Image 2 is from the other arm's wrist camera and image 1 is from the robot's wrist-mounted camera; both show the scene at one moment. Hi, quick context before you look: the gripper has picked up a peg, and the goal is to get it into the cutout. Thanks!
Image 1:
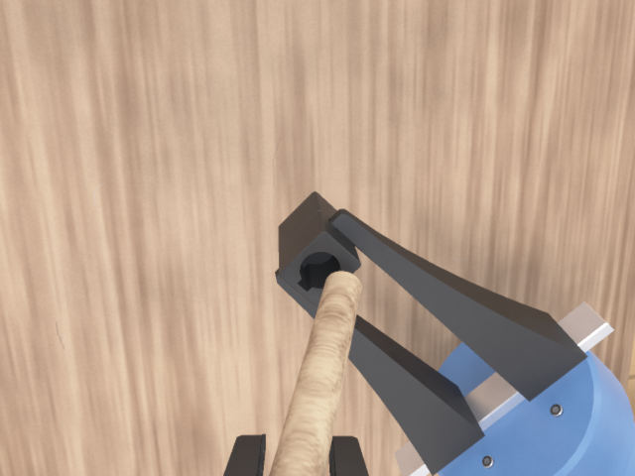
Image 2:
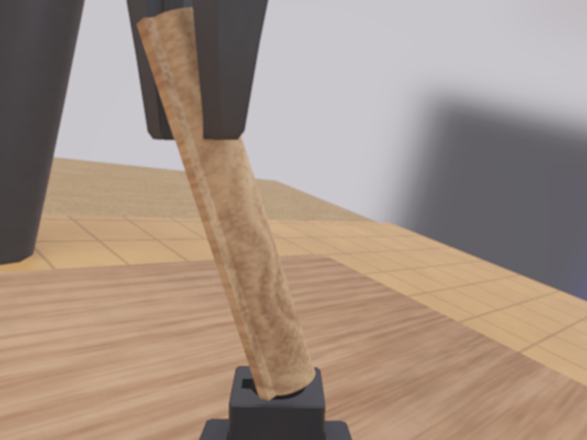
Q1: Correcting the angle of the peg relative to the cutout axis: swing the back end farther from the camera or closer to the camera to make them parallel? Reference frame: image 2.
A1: closer
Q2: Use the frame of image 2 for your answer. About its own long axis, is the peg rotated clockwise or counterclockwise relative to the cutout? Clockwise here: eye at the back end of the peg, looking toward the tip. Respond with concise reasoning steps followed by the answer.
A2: Across its tip, its midline runs from (267, 396) to (310, 364)
Matched to the cutout, that would run from (260, 388) to (319, 371)
So it's rolled about 43° counterclockwise
Answer: counterclockwise
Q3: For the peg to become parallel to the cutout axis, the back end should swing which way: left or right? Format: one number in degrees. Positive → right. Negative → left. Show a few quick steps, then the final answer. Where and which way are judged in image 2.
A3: Tip at (289, 380)
50 mm back along its center line: (217, 153)
If it were straight, that would be at (297, 143)
The difference has a component of 80.4 px left
At about 5.1 px/mm, that's 80.4 / 5.1 = 15.8 mm
Its back end leans asin(15.8 / 50) = 18° that way, so its tip points right
Answer: 18
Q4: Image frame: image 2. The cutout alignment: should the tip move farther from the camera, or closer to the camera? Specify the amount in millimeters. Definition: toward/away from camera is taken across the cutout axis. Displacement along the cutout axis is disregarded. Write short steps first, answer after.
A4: Image 2: tip at (289, 380), cutout at (277, 384)
Image 1: tip at (343, 286), cutout at (320, 270)
Let g be the gap along the axis, d the offset away from image 2's camera, and s the offset to the right in image 2
s ≈ 2.6 mm
In image 2 it looks 0.8 mm out along the axis: 0.86 g + 0.5 d - 0.01 s = 0.8
In image 1 it looks 6.0 mm out along the axis: 0.45 g - 0.73 d - 0.52 s = 6.0
Solving: g = 5.0 mm, d = -7.0 mm
Answer: 7.0 mm farther
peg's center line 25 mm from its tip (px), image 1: (329, 343)
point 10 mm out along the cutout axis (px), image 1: (323, 285)
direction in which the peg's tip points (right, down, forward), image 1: [0.19, -0.54, 0.82]
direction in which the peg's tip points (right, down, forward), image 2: [0.29, 0.95, 0.14]
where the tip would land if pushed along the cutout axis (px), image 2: (288, 401)
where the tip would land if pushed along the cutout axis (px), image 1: (341, 278)
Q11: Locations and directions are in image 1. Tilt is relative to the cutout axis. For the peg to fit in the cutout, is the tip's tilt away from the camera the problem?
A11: No
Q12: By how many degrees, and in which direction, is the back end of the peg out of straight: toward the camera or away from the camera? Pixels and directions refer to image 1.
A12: 8°, away from the camera
